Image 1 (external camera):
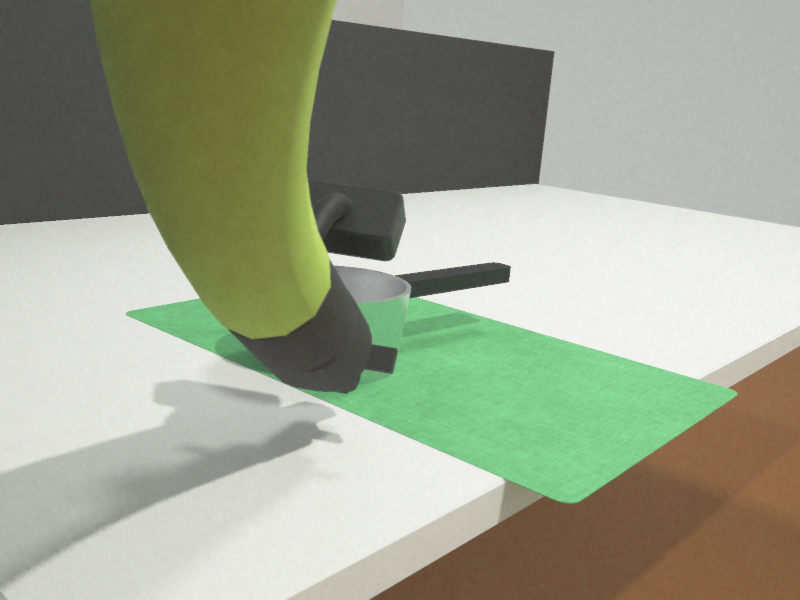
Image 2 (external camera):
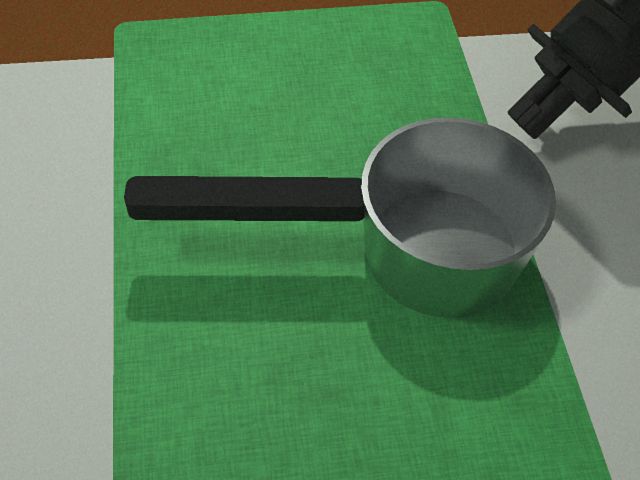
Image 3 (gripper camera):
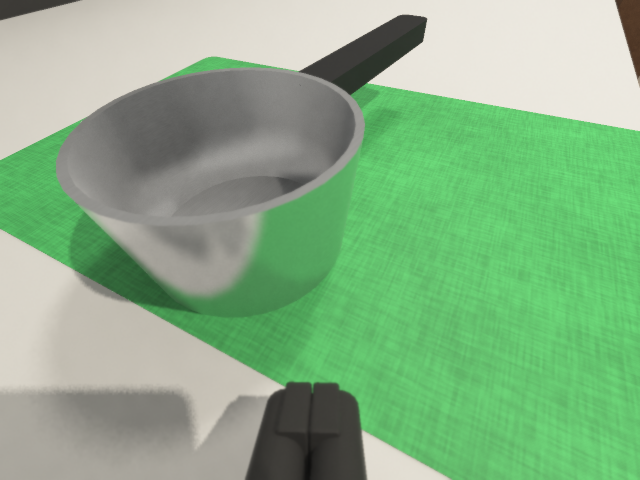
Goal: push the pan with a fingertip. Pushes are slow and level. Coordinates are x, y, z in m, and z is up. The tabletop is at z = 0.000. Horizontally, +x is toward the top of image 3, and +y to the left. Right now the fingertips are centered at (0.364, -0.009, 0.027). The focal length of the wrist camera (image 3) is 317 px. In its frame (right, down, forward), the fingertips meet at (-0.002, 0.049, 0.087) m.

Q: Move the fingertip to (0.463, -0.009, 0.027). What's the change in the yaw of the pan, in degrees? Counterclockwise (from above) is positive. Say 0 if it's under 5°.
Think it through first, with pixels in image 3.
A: The push goes from (312, 418) to (316, 189).
In image 3, it goes mostly up.
The center of mass is at (254, 184).
The push's line passes right of the center of mass.
Pushing up, right of the center of mass, turns it counterclockwise.
Answer: 21
